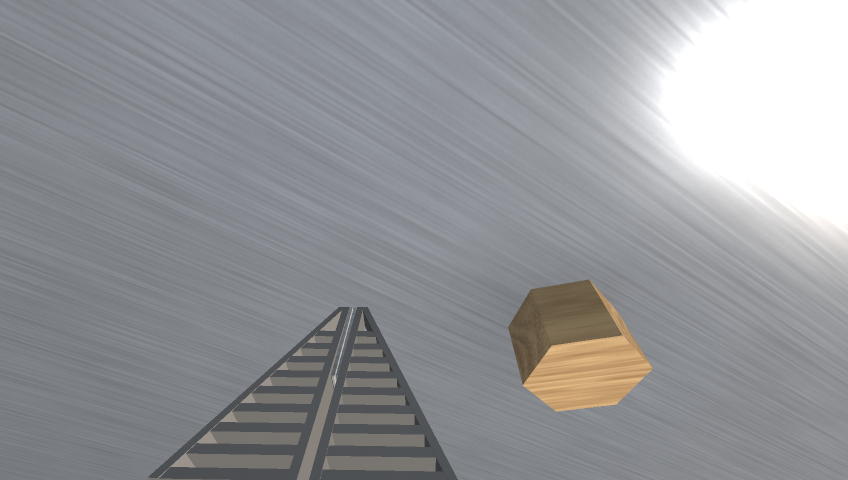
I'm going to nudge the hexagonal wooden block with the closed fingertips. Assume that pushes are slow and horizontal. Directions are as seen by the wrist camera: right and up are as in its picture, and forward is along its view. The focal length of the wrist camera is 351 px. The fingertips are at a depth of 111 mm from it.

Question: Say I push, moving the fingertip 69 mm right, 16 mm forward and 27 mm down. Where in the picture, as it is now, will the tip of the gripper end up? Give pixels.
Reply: (554, 379)

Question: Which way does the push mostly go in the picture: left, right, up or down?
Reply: right

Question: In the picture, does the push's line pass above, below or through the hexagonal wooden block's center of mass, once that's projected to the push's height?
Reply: Below it

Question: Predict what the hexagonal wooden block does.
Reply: It slides, and turns counterclockwise by about 30° (seen from above).
